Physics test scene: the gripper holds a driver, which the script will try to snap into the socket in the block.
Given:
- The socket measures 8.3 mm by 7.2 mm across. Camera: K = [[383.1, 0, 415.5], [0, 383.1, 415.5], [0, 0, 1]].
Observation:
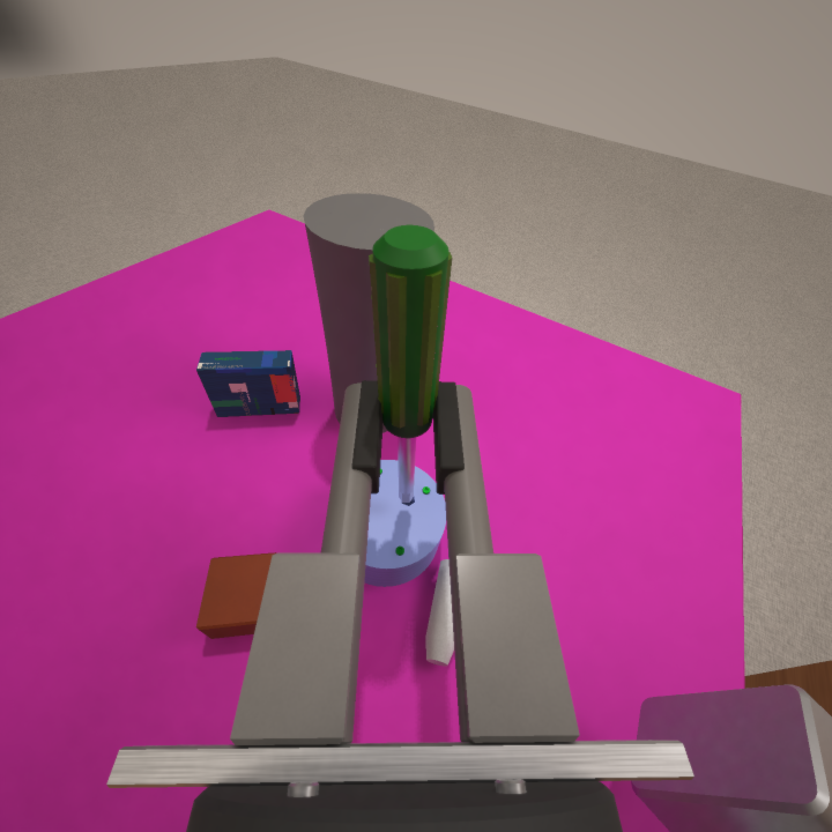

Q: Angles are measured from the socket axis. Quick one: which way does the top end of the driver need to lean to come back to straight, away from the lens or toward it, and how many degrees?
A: Away from the lens, 2°
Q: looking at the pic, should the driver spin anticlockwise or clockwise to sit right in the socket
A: clockwise
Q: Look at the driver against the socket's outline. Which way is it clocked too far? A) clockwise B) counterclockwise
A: B
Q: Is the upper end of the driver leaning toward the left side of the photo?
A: Yes
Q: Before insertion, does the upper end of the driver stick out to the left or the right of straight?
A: left
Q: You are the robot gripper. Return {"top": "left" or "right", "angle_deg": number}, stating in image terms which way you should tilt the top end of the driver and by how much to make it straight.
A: {"top": "right", "angle_deg": 4}
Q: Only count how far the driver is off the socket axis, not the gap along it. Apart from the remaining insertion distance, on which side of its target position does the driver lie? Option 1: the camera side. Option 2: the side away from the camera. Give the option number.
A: 1
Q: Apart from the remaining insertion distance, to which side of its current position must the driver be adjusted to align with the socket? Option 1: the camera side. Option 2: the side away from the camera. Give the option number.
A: 2
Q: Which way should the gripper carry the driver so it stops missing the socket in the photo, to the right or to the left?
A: It should carry it to the right.
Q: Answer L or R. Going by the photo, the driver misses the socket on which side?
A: L
